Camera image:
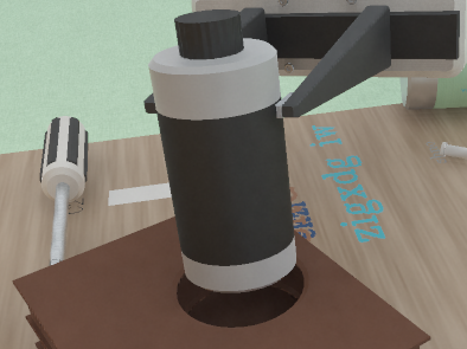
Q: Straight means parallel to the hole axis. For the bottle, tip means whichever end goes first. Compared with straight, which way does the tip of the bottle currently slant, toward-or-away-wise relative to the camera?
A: Toward the camera
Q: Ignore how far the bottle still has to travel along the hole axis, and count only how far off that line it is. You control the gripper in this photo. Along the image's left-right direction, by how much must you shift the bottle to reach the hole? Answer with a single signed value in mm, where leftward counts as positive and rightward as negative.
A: +1.3 mm
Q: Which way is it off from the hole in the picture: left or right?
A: Right
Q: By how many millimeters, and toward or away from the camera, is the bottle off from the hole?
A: 2.2 mm away from the camera.
